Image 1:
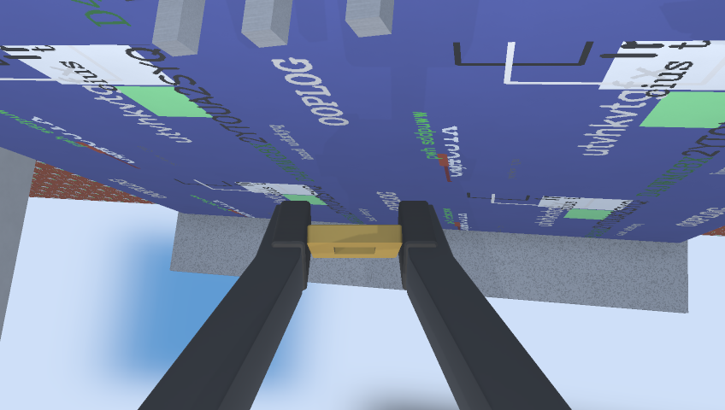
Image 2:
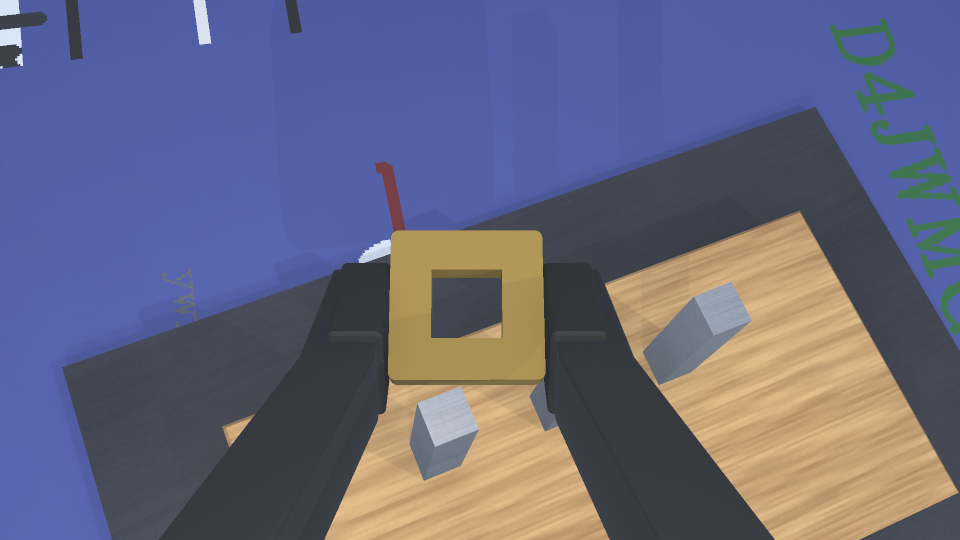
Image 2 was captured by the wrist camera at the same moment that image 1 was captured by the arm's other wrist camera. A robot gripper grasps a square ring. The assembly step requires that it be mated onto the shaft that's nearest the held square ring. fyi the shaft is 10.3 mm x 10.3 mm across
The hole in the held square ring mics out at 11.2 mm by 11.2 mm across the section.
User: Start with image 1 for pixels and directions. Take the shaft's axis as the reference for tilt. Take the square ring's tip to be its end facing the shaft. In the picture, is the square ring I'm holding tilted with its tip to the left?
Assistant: Yes
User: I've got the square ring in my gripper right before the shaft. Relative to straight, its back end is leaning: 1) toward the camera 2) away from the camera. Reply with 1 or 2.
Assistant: 1
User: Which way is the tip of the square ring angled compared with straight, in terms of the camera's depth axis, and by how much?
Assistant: Away from the camera, 4°
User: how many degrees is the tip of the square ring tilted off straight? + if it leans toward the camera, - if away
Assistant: -4°
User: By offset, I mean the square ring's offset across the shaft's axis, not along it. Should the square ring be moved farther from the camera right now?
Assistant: No
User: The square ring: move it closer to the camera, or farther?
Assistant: Closer
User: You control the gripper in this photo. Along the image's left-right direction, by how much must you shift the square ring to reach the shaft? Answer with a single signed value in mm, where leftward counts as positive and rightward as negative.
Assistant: +1.5 mm
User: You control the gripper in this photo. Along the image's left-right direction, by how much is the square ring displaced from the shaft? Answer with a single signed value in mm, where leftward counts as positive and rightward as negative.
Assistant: -1.5 mm
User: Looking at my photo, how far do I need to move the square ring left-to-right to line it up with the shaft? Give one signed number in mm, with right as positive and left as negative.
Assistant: -1.5 mm
